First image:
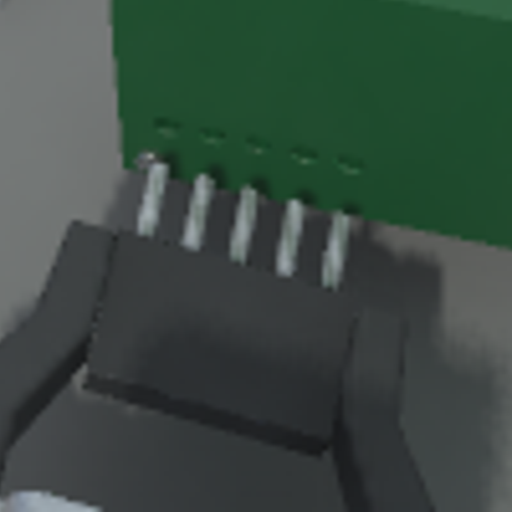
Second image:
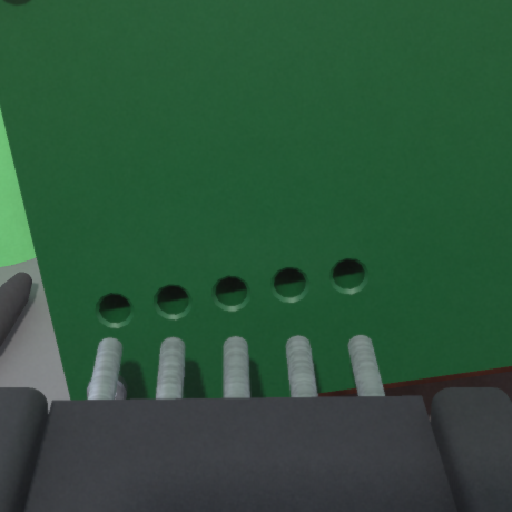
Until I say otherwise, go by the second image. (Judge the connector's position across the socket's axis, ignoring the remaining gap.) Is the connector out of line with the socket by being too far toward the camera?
No

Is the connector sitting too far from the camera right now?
Yes

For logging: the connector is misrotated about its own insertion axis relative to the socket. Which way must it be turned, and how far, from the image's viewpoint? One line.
counterclockwise 9 degrees

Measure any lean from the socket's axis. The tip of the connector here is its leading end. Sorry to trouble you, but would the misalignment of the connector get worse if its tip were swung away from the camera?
No

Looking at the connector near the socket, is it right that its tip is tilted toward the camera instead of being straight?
Yes

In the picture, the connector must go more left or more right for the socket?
More left

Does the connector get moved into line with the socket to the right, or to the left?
left

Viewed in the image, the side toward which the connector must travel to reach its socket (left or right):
Left
